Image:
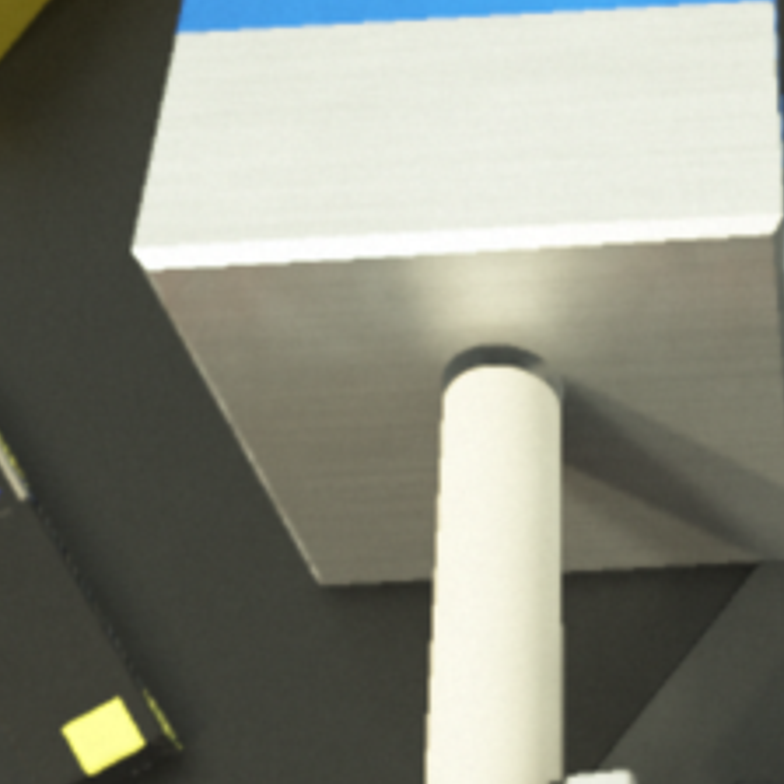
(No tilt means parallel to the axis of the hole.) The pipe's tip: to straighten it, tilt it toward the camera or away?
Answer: Toward, by 3°.

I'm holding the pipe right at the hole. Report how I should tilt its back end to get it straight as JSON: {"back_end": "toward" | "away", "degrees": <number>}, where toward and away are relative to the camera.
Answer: {"back_end": "away", "degrees": 3}

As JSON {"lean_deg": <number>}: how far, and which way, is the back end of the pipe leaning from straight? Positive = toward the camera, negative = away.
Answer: {"lean_deg": 3}
